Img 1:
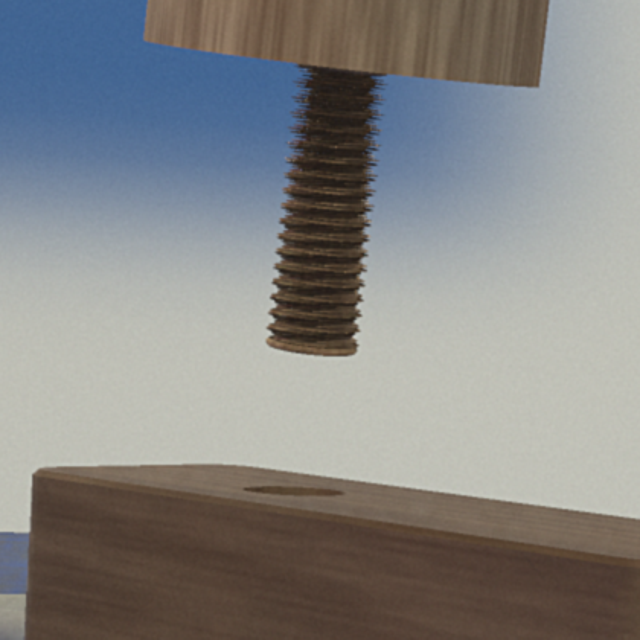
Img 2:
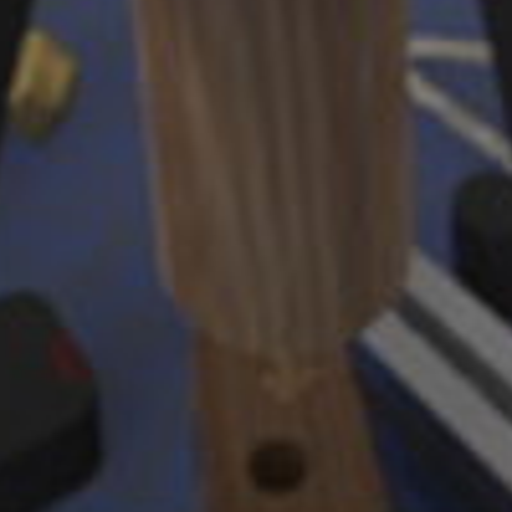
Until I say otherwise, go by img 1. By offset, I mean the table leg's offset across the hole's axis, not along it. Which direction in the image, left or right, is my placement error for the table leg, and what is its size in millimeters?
Right, 0.8 mm
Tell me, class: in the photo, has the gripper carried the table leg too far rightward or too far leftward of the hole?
It has carried it too far rightward.
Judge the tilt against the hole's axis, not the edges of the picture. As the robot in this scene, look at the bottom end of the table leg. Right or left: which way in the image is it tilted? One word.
left
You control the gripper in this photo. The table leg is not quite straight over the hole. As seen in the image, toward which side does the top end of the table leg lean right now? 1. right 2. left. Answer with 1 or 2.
1
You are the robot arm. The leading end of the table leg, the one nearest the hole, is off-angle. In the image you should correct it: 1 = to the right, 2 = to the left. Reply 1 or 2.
1
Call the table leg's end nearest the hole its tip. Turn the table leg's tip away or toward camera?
toward
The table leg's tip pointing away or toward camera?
away
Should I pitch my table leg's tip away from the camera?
No.
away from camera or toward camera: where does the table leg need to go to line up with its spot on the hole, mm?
toward camera, 4.0 mm
